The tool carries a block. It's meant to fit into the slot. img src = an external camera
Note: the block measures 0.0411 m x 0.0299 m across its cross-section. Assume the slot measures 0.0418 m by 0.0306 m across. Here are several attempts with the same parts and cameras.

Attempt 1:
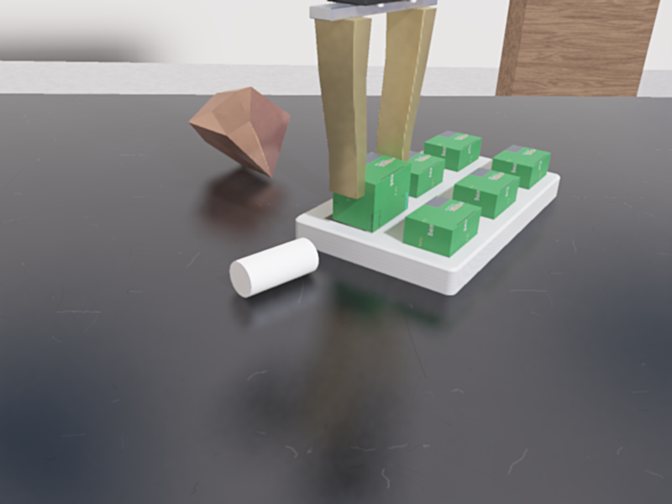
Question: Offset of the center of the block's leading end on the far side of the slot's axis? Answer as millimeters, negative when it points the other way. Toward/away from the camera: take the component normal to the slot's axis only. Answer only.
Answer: -3.3

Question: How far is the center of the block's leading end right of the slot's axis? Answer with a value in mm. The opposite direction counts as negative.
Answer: +5.5

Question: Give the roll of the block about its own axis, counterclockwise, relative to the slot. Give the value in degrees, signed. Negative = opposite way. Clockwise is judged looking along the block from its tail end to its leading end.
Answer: -1.9
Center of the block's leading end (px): [370, 214]
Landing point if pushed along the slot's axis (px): [370, 216]
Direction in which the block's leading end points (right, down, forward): [-0.02, 0.87, 0.50]
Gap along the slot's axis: 1.9 mm

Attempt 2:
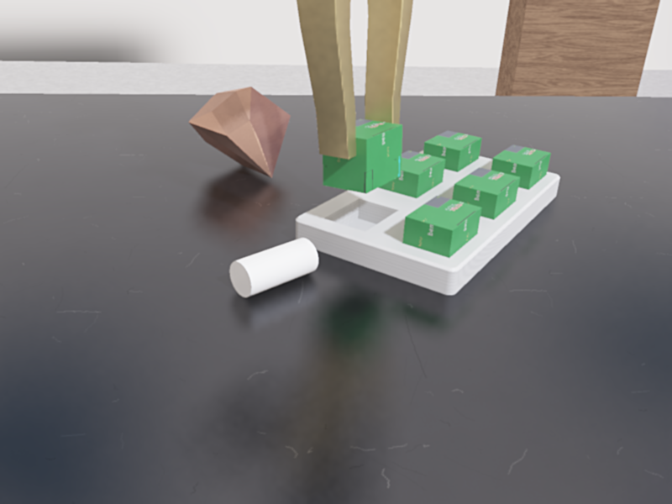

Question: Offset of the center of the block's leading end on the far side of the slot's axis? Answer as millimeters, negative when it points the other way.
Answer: -9.9

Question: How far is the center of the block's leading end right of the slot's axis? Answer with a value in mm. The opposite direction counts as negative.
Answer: -0.8

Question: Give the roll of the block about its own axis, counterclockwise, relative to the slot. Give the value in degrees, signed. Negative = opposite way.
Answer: 0.0
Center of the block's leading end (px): [362, 180]
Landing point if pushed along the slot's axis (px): [360, 220]
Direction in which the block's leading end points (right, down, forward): [0.01, 0.91, 0.41]
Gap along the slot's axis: 26.6 mm

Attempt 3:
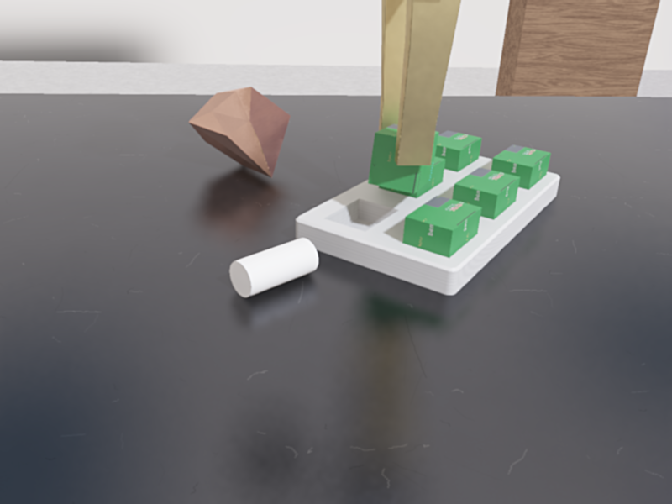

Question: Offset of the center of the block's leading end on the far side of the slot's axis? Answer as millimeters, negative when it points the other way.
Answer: +10.3

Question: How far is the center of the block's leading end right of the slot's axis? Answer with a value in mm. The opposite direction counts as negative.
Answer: +22.5

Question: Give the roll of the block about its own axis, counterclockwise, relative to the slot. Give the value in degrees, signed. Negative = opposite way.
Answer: +11.9
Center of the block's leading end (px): [400, 181]
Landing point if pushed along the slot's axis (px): [397, 210]
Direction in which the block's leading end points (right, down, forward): [-0.12, 0.93, 0.36]
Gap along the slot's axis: 19.9 mm

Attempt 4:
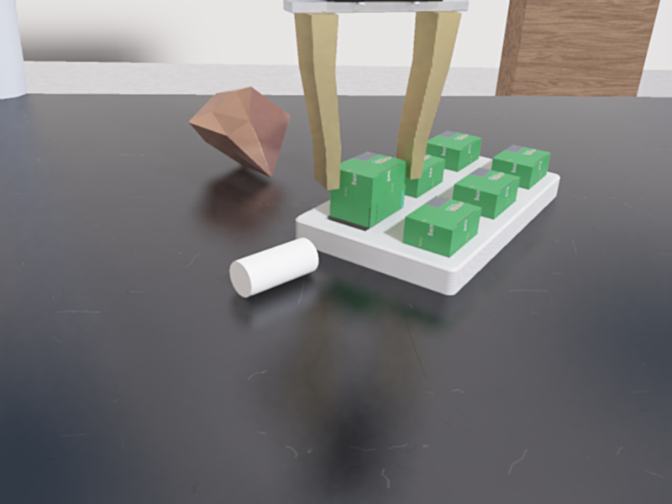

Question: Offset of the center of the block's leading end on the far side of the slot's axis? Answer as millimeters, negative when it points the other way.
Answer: +1.4

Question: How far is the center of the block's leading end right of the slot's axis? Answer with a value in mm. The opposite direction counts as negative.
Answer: +3.2

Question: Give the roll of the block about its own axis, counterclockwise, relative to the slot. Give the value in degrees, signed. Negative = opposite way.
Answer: -0.8
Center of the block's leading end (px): [367, 211]
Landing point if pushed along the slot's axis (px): [367, 213]
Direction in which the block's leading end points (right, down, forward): [-0.04, 0.90, 0.44]
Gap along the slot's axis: 1.4 mm

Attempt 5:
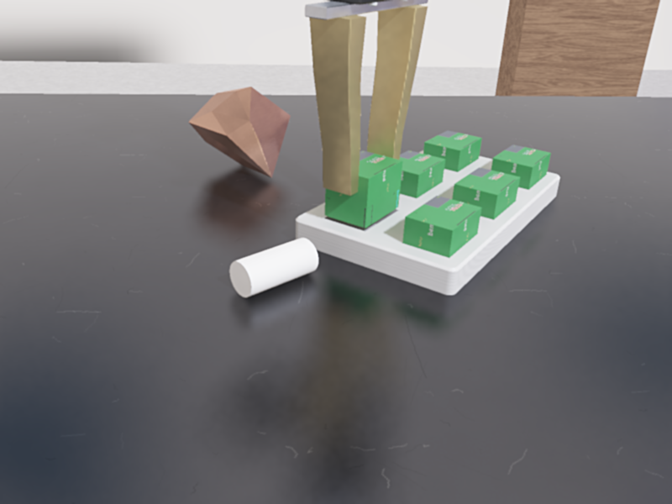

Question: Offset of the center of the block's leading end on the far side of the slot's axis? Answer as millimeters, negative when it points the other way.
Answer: 0.0

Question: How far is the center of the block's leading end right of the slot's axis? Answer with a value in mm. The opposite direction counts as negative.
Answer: 0.0

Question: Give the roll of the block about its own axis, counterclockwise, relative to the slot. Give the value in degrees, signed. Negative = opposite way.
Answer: 0.0
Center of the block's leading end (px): [362, 211]
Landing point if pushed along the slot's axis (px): [362, 214]
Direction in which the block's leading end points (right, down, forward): [-0.05, 0.89, 0.45]
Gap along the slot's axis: 2.1 mm

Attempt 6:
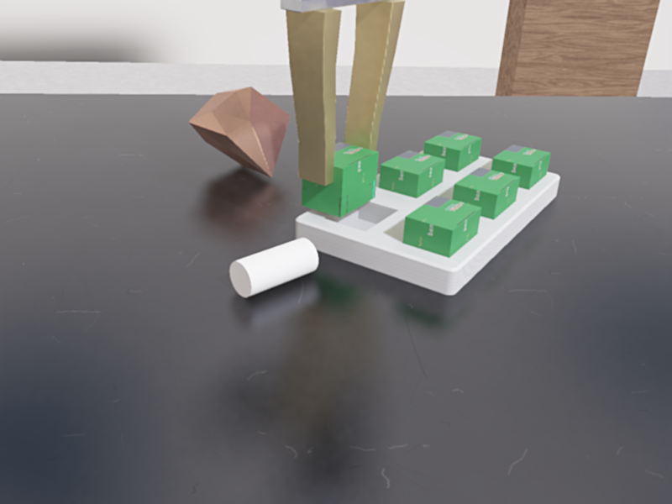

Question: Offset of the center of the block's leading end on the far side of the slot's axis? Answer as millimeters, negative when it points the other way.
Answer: +9.1

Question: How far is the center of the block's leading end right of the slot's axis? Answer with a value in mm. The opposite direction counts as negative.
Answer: -15.2

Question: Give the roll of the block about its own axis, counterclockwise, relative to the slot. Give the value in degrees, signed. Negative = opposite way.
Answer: 0.0
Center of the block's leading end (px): [339, 201]
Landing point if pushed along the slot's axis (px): [338, 207]
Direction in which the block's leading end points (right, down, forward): [-0.05, 0.89, 0.45]
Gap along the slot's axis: 4.0 mm

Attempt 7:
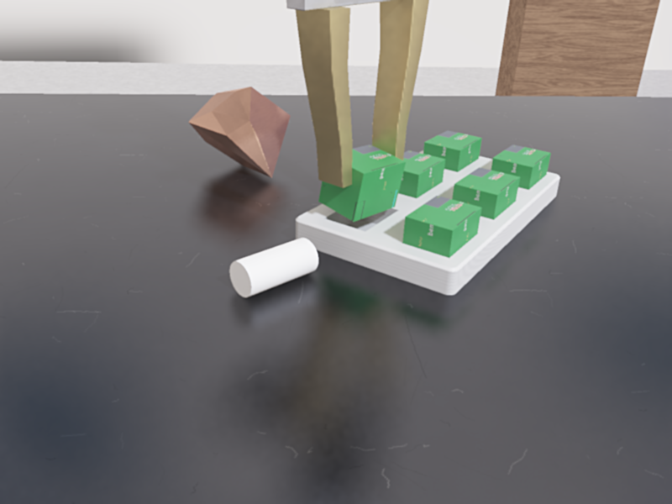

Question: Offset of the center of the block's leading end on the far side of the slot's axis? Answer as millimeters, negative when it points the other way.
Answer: +2.0

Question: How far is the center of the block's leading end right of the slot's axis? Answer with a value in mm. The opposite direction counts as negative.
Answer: -3.4

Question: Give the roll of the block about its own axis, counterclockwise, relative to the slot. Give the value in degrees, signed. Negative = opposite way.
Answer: -8.5
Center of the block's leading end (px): [357, 204]
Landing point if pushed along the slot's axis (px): [356, 212]
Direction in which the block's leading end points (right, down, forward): [-0.18, 0.86, 0.48]
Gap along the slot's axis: 5.7 mm

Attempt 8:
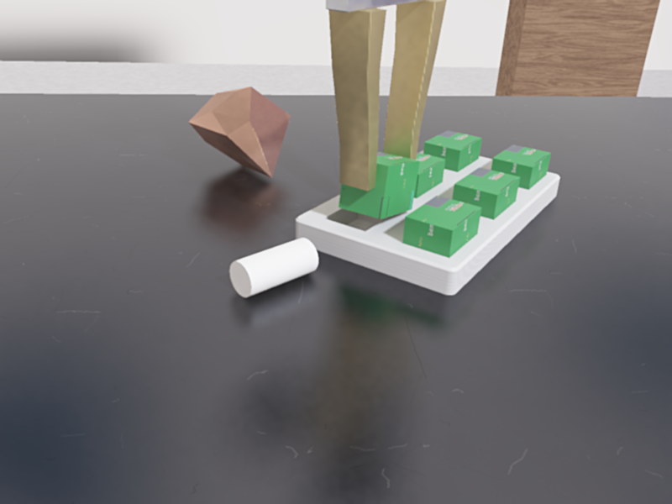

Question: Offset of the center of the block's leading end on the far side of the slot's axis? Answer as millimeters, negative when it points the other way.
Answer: -5.2

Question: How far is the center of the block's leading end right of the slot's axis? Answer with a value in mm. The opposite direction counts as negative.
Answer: +8.5

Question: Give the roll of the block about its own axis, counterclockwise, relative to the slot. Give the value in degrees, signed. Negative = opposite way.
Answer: 0.0
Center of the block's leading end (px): [376, 208]
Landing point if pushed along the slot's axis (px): [375, 218]
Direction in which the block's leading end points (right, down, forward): [-0.13, 0.95, 0.29]
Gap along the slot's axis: 6.7 mm
